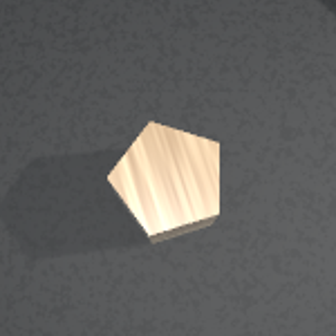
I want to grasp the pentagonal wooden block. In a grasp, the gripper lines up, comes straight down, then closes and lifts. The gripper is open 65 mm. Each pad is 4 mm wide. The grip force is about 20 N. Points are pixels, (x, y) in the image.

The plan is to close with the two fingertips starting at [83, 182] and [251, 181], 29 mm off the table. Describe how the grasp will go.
It's held firmly, and lifts cleanly.
